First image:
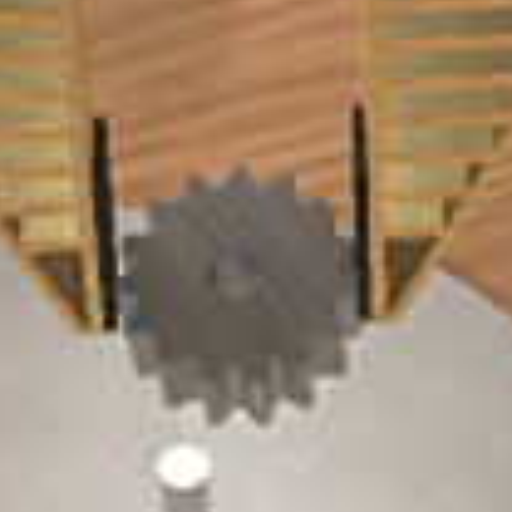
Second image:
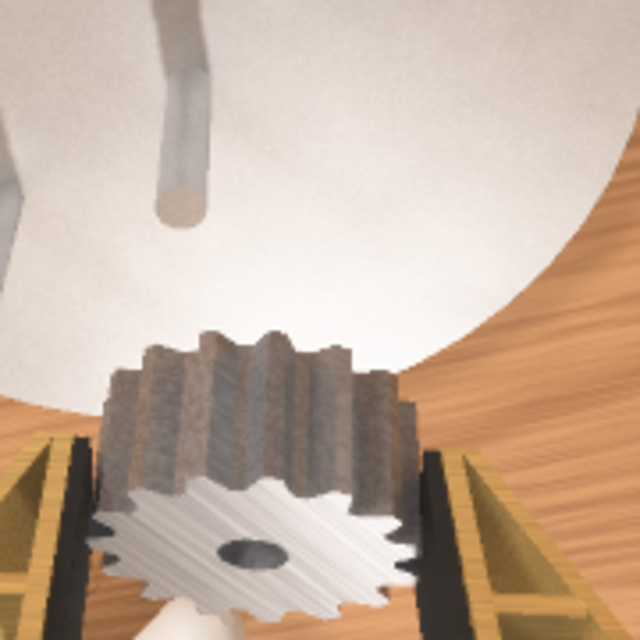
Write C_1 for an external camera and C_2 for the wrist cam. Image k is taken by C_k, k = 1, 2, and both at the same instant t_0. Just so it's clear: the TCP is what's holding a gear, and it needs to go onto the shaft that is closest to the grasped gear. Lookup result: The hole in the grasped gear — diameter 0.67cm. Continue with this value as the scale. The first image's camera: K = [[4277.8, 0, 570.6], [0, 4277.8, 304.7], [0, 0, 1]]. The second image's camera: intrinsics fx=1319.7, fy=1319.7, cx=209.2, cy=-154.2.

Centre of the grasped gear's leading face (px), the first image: [243, 318]
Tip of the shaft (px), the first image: [183, 466]
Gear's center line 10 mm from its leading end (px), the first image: [237, 286]
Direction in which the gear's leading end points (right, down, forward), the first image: [0.00, 0.43, 0.90]
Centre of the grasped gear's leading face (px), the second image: [259, 412]
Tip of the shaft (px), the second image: [181, 208]
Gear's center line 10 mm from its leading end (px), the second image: [254, 514]
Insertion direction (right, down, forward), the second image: [0.02, -0.40, 0.92]
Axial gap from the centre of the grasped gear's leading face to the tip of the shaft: 3.1 cm
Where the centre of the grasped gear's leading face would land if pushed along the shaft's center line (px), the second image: [256, 214]
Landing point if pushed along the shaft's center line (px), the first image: [251, 467]
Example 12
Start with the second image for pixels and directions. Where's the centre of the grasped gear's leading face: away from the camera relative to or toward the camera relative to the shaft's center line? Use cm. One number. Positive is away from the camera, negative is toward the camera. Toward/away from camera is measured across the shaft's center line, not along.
+0.1
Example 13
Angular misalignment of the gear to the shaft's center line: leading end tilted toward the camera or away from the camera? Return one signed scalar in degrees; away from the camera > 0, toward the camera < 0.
-16.4
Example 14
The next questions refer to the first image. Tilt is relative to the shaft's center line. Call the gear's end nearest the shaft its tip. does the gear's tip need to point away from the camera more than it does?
no
